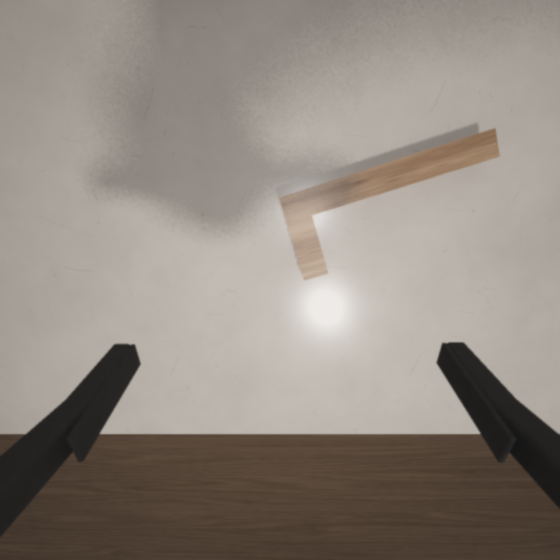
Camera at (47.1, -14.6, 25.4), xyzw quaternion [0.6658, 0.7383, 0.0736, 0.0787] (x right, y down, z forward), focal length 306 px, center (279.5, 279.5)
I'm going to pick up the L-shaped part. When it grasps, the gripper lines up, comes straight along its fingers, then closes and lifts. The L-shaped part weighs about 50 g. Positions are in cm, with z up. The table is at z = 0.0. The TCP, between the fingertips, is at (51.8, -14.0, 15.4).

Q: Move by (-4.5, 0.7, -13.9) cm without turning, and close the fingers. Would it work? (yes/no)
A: yes
